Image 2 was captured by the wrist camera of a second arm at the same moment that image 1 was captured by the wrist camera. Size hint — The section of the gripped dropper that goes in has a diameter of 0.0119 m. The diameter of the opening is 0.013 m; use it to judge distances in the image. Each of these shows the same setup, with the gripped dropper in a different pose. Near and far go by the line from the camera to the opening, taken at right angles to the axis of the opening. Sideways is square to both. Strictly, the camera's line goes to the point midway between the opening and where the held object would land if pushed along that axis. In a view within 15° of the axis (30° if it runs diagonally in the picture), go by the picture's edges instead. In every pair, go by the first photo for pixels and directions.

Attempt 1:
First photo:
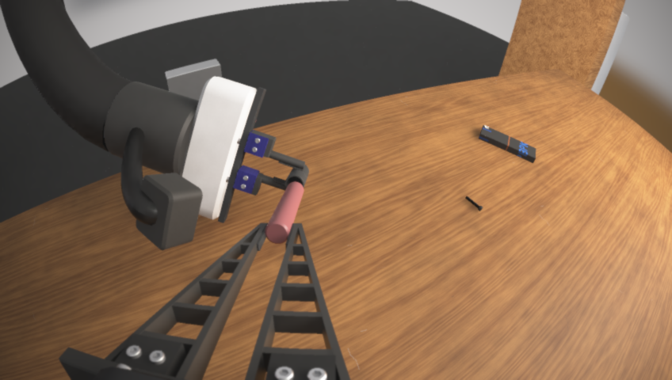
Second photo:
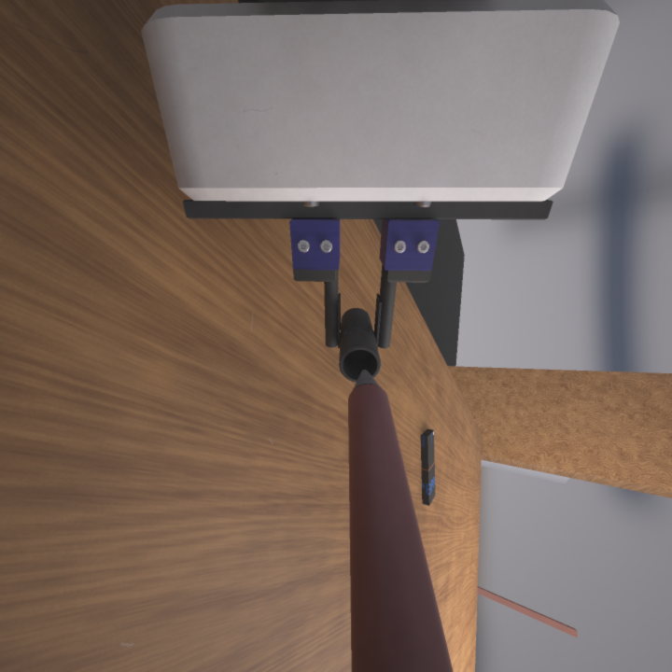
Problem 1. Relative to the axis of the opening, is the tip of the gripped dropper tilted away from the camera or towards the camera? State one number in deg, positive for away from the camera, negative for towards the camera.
0.0

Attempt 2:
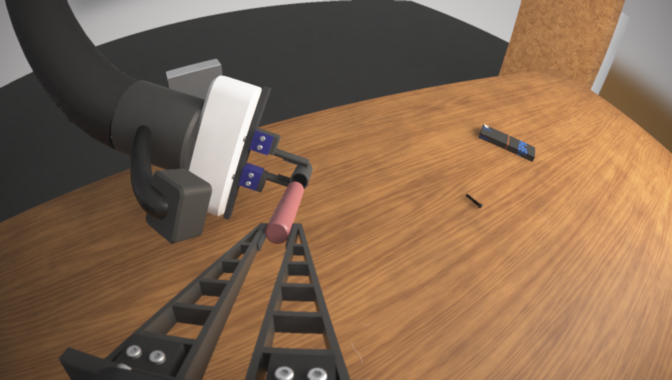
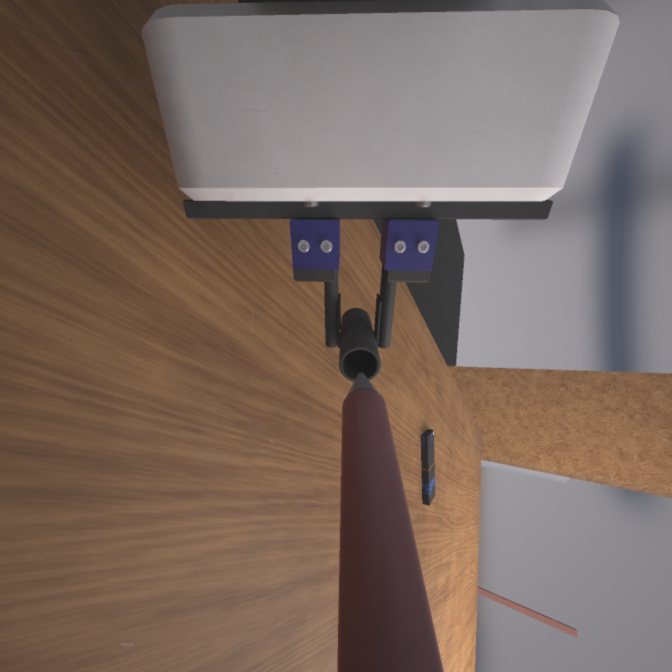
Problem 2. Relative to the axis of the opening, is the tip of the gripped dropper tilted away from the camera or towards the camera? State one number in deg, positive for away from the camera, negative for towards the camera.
0.0

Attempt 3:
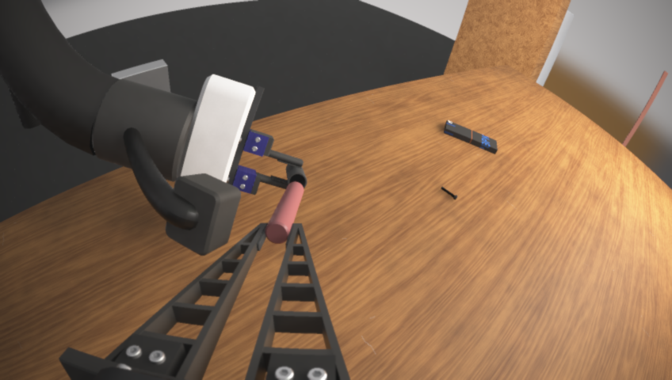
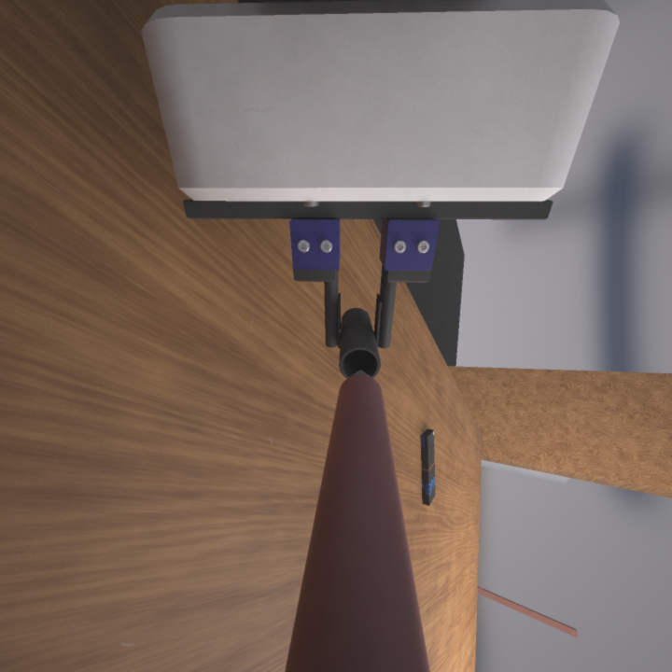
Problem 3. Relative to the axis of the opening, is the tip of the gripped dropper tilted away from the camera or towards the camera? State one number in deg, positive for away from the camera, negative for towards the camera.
+2.9
